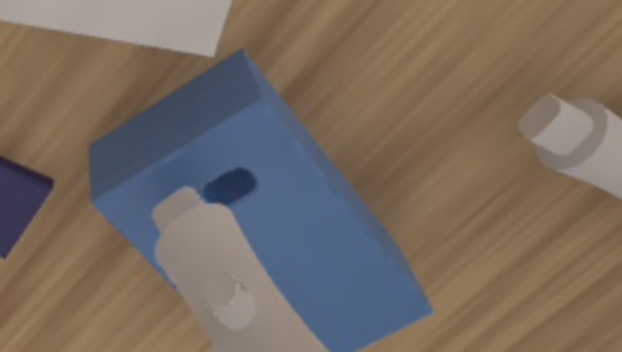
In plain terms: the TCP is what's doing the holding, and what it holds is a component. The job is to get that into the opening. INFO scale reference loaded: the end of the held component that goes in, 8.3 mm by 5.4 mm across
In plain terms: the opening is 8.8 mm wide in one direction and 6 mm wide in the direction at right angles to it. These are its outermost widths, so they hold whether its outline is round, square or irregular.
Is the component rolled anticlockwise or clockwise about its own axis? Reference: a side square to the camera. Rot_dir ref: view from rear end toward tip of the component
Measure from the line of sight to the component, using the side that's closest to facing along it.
anticlockwise
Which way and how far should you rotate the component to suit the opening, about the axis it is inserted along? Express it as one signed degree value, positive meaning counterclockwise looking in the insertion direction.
+5.2°
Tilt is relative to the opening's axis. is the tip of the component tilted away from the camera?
no
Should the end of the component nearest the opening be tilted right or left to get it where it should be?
right
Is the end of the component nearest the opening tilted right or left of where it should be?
left
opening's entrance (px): [229, 189]
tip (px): [175, 206]
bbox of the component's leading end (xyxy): [152, 186, 197, 224]
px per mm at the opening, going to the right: 6.1
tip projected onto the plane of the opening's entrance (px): [172, 190]
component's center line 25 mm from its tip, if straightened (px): [199, 335]
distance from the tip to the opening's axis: 9.6 mm
